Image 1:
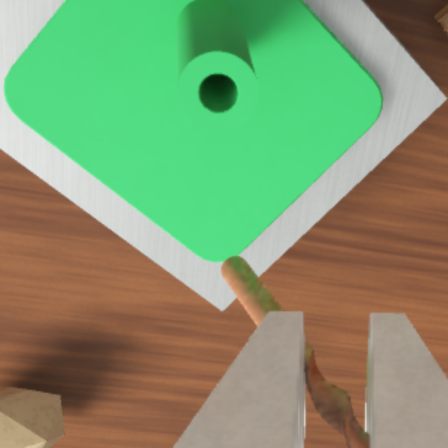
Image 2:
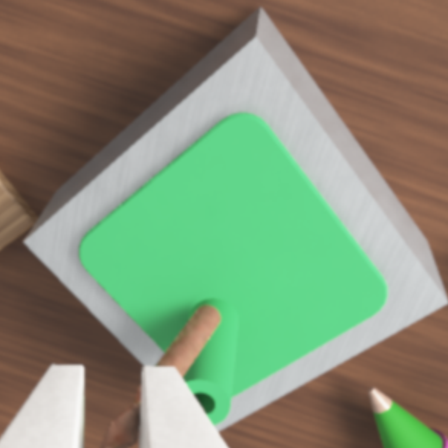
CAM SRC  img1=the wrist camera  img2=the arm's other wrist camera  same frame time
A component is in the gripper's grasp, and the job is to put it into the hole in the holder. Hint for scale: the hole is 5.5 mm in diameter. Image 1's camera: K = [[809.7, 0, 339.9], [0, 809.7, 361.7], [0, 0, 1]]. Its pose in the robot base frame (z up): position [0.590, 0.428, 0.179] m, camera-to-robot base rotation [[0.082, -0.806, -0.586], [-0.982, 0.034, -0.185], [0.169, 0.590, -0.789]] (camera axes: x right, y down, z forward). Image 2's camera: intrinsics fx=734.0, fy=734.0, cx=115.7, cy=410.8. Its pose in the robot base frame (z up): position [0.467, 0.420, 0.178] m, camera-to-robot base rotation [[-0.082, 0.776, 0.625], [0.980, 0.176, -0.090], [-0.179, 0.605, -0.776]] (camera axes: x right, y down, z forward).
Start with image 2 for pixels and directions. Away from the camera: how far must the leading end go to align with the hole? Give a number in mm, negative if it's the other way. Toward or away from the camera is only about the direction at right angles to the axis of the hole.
23.9
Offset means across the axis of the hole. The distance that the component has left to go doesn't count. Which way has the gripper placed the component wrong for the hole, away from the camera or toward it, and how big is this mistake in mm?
Toward the camera, 23.9 mm.
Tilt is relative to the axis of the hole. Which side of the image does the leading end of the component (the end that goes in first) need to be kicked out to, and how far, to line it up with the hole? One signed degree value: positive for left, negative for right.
15.3°
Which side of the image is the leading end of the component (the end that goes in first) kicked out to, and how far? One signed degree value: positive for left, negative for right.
-15.3°
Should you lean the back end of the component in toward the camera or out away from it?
toward
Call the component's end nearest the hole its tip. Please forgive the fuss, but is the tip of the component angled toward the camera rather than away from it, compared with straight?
Yes
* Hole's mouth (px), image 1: (218, 93)
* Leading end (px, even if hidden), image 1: (233, 267)
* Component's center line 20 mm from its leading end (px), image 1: (282, 334)
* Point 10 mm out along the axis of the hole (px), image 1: (222, 118)
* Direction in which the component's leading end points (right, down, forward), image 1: [-0.42, -0.53, 0.73]
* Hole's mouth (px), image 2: (200, 404)
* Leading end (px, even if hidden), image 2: (209, 315)
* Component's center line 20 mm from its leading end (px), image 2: (161, 380)
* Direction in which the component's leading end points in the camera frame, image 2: [0.43, -0.57, 0.70]
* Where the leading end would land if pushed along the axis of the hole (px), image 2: (212, 294)
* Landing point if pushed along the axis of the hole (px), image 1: (230, 244)
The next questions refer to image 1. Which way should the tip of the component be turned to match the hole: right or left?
Right
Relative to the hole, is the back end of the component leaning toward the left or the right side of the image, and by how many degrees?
Toward the right side, 15.4 degrees
